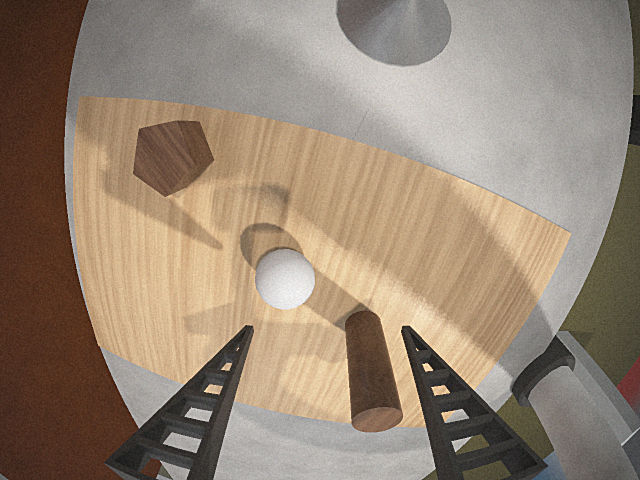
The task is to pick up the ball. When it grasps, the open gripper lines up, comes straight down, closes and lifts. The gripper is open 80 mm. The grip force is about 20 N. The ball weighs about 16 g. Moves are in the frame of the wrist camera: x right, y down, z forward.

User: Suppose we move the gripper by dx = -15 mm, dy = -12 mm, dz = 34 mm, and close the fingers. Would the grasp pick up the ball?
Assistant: No
